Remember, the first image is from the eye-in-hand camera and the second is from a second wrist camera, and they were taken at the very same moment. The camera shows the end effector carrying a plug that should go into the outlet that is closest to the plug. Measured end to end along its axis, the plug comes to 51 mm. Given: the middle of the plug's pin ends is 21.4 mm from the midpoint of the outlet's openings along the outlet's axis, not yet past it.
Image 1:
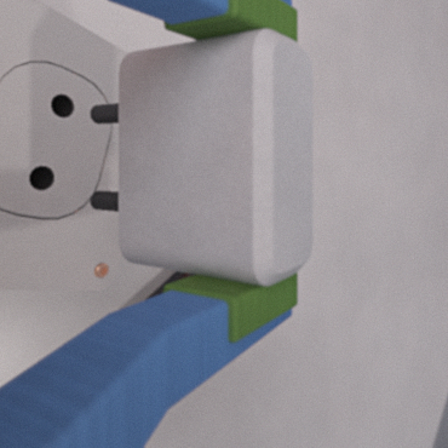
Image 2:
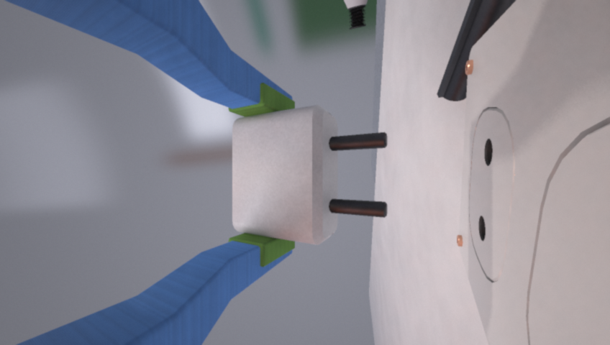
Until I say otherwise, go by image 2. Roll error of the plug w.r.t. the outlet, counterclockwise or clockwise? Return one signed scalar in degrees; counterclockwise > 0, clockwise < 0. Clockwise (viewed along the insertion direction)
16
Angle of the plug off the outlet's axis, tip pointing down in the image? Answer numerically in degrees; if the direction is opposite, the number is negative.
0
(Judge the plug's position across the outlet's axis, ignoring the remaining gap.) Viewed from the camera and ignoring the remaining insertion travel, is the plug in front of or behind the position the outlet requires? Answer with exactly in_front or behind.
in_front
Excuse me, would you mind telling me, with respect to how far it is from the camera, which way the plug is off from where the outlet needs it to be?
Too near the camera
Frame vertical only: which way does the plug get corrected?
Toward the bottom
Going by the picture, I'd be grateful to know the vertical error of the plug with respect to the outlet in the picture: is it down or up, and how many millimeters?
Up, 4.0 mm
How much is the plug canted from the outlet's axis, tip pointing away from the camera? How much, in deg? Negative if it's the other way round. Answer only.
0
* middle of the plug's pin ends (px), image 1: [97, 157]
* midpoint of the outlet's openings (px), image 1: [52, 141]
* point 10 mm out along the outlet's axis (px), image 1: [77, 140]
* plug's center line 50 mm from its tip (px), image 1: [290, 157]
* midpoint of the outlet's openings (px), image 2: [484, 191]
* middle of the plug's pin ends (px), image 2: [386, 174]
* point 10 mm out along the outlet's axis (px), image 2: [435, 190]
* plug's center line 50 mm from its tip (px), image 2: [246, 174]
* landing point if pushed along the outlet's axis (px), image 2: [488, 174]
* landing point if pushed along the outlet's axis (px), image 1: [41, 157]
